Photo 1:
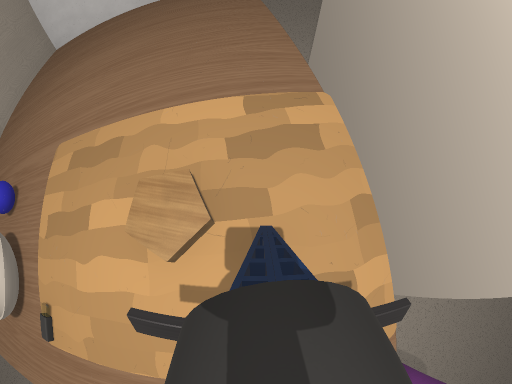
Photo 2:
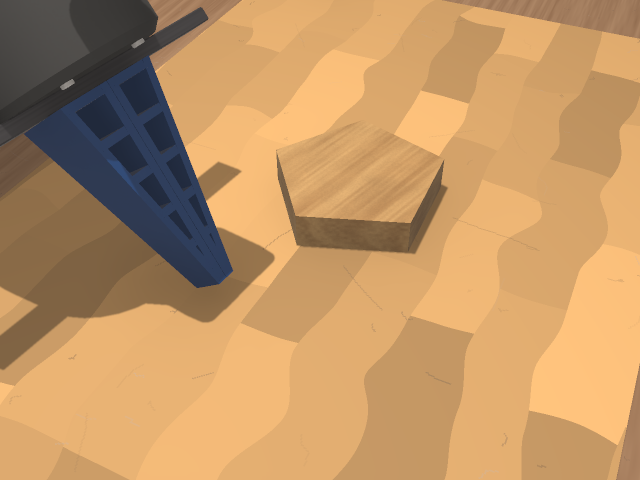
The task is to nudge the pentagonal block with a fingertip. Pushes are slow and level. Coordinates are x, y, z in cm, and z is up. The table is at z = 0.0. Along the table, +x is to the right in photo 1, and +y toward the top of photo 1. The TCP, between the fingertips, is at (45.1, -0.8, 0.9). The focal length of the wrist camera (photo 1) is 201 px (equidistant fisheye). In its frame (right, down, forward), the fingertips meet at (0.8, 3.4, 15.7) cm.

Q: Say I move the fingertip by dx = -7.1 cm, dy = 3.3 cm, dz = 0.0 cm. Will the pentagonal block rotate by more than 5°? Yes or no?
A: Yes

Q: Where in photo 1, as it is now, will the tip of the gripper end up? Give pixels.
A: (183, 194)

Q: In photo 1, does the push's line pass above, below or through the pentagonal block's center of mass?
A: Above it

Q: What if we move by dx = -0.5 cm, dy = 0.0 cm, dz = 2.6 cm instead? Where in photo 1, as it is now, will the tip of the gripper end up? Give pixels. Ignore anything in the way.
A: (261, 229)

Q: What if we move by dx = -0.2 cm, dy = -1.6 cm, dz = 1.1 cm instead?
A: (263, 253)

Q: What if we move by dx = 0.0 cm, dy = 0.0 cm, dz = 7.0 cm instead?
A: (275, 212)

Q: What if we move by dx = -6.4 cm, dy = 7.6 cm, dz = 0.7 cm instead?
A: (195, 148)

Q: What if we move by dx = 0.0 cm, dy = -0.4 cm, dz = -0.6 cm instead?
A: (265, 240)
